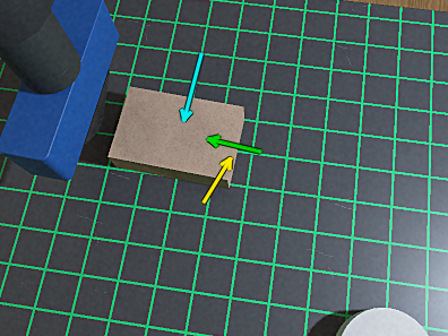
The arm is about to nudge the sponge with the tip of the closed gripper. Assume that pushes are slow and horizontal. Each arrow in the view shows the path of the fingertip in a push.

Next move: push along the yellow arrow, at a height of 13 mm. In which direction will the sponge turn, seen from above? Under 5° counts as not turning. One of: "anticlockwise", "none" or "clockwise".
anticlockwise
